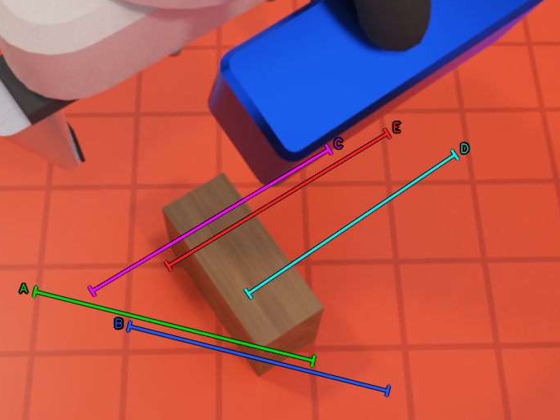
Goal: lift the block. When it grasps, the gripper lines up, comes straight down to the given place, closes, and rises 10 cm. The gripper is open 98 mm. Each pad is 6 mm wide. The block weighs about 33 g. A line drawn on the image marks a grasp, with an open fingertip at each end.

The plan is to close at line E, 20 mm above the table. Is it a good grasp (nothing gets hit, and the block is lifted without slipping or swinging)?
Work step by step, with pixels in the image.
Open fingertips: [168, 266] and [387, 133]
Way in: clear.
The fingers overlap it by 16 mm from their tips.
Width at the pads: 29 mm
Once gripped, the pads press on it about 15° from head-on.
Weight: about 33 g
Center of mass: [241, 275], 17 mm horizontally from the middle of where it's gripped
The pads can hold that.
Answer: Yes.
